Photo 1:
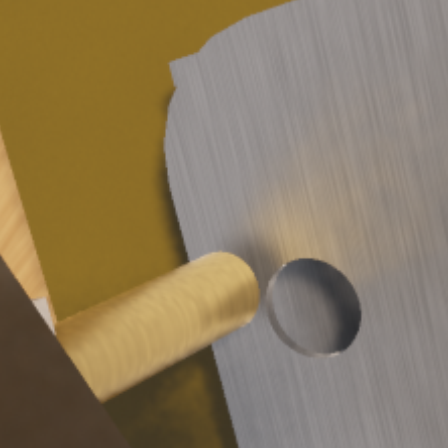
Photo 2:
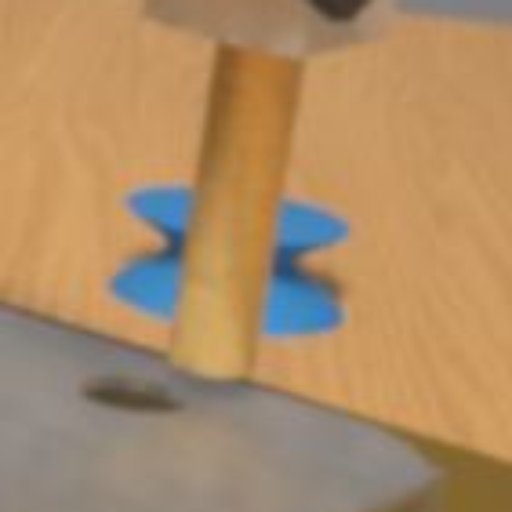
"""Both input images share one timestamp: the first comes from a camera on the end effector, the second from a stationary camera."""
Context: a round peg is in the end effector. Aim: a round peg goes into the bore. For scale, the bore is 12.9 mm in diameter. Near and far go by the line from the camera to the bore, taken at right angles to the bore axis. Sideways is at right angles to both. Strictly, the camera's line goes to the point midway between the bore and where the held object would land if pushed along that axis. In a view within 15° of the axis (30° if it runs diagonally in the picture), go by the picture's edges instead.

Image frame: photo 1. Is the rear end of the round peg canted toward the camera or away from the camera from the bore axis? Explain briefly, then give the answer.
If it were straight, the round peg would be seen about 38° from end-on
It's seen about 36° from end-on
Its rear end leans 38 - 36 = 2° toward the camera, so its tip points away from the camera
=> Toward

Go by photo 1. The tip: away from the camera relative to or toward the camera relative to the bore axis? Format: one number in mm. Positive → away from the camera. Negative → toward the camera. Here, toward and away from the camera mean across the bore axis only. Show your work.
Photo 1: tip at [223, 291], bore at [311, 308]
Photo 2: tip at [210, 362], bore at [132, 394]
Let g be the gap along the axis, d the offset away from photo 1's camera, and s the offset downward in photo 1
s ≈ -7.4 mm
In photo 1 it looks 7.7 mm out along the axis: 0.57 g + 0.82 d + 0.04 s = 7.7
In photo 2 it looks 5.3 mm out along the axis: 0.95 g + 0.3 d + 0.05 s = 5.3
Solving: g = 3.7 mm, d = 7.2 mm
=> 7.2

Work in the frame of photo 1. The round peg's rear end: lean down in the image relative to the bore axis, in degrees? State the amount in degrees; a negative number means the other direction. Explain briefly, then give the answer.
Tip at [223, 291]
20 mm back along its center line: [129, 338]
If it were straight, that would be at [127, 344]
The difference has a component of 4.0 px up in the image
At about 8.64 px/mm, that's 4.0 / 8.64 = 0.5 mm
Its rear end leans asin(0.5 / 20) = 1° that way, so its tip points down in the image
=> -1

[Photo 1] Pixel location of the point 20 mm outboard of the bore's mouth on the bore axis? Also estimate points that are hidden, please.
[221, 365]

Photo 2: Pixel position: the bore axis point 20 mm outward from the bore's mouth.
[153, 236]

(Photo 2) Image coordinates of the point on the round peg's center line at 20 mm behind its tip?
[235, 207]

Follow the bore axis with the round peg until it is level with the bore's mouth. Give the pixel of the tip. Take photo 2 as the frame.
[207, 391]

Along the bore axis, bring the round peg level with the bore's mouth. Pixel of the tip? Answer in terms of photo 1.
[239, 282]

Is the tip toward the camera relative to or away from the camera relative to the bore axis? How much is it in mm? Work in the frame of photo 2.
5.9 mm away

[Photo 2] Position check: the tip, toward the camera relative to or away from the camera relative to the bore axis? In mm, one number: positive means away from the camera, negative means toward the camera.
5.9

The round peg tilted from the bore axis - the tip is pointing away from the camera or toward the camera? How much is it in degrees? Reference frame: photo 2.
2 deg away

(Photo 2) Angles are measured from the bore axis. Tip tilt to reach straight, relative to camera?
2° toward the camera.
